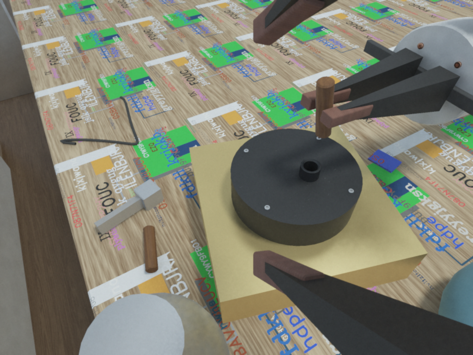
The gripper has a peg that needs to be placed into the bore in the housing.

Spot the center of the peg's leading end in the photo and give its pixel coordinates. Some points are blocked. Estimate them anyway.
[323, 133]
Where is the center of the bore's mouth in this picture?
[310, 165]
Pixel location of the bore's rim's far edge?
[312, 160]
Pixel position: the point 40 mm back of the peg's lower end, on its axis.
[325, 90]
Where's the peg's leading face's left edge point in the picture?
[316, 132]
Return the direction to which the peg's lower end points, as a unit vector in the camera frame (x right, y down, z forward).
[0.18, 0.60, 0.78]
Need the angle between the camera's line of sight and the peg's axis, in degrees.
44°
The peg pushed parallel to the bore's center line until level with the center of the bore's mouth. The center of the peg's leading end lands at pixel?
[315, 167]
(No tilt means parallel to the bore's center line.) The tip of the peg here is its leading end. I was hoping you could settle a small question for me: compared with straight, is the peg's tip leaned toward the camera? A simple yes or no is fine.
No
